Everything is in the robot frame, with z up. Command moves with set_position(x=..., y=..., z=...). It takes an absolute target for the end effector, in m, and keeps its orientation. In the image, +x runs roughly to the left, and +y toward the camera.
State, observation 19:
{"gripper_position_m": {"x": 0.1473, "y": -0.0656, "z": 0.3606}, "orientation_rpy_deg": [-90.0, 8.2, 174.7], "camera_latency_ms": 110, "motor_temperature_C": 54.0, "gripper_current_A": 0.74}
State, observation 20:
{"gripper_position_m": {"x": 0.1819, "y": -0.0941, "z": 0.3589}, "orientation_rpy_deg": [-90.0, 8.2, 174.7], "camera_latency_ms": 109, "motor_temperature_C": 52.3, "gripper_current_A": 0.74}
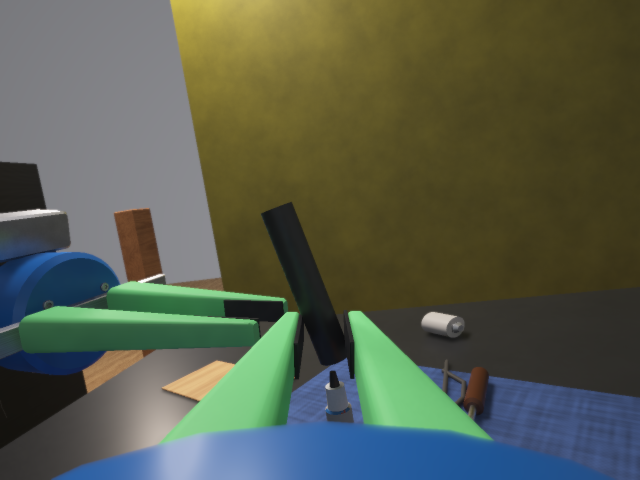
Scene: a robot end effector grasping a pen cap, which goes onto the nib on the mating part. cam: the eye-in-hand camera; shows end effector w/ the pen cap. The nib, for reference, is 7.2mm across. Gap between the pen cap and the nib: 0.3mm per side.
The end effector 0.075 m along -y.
set_position(x=0.1819, y=-0.1691, z=0.3589)
